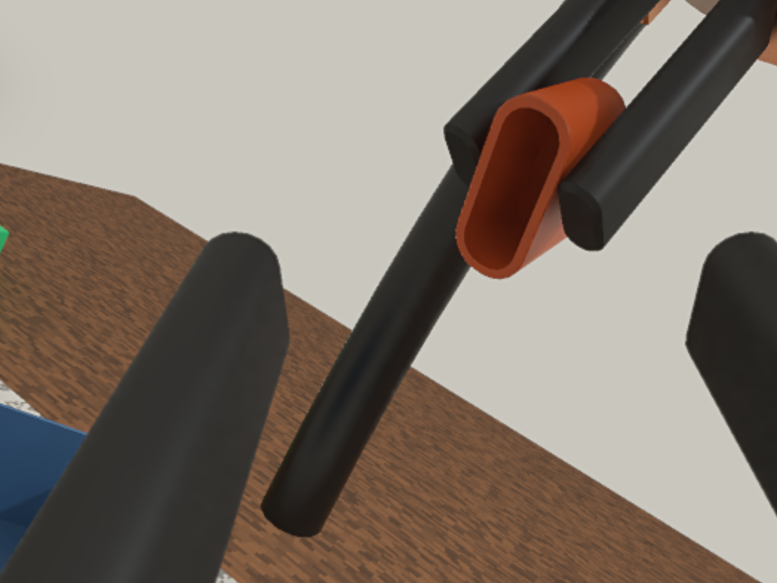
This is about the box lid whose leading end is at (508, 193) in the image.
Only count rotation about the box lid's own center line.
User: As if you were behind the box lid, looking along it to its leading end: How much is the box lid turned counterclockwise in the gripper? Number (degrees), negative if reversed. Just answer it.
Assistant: 6

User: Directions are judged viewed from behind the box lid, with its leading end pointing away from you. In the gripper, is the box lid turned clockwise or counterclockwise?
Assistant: Counterclockwise
